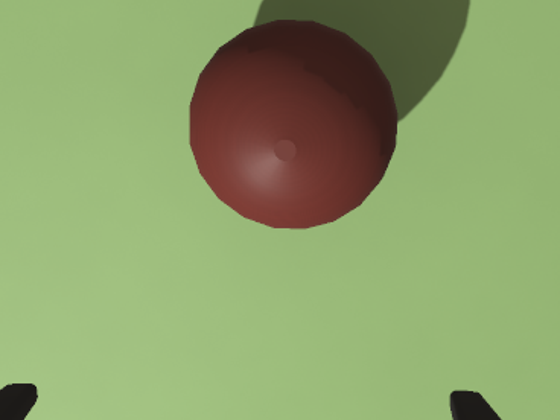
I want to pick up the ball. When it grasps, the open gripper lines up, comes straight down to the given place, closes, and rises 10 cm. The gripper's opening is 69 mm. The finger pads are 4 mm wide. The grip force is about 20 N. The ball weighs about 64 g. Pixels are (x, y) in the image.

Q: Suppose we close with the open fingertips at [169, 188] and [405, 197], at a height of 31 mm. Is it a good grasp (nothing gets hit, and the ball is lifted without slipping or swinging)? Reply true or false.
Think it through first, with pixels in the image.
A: Way in: clear.
The fingers overlap it by 22 mm from their tips.
They meet a corner or a slope.
That's too steep for friction to hold.
Answer: false
